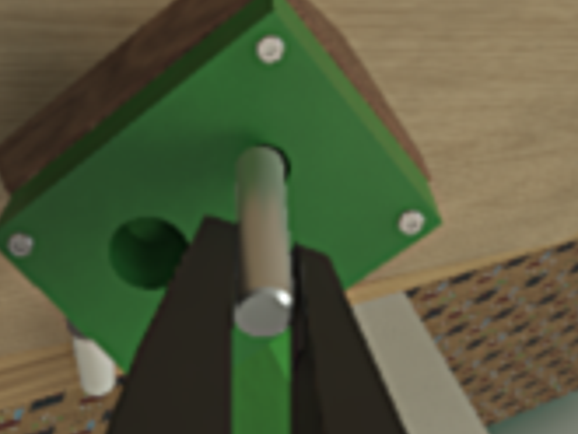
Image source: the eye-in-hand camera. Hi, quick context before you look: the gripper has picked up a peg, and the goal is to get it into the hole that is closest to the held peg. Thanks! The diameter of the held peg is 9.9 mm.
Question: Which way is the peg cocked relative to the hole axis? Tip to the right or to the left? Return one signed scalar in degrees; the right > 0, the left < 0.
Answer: -1
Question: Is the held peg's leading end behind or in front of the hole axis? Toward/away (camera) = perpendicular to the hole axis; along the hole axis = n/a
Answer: in front
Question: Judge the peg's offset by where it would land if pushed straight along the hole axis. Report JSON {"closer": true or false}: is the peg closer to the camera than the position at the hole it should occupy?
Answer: {"closer": true}
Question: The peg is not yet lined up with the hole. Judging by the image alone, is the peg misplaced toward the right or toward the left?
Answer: Toward the left
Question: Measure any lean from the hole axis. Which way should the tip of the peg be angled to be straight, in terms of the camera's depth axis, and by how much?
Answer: Away from the camera, 5°
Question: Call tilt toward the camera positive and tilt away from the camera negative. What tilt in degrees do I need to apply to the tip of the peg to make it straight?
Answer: -5°
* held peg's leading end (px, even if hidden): (259, 166)
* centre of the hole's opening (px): (265, 168)
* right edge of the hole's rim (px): (290, 167)
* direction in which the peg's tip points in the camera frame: [-0.02, -0.51, 0.86]
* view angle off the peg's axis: 26 degrees
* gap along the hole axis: 8.2 mm
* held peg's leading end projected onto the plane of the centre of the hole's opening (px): (259, 152)
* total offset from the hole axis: 3.9 mm
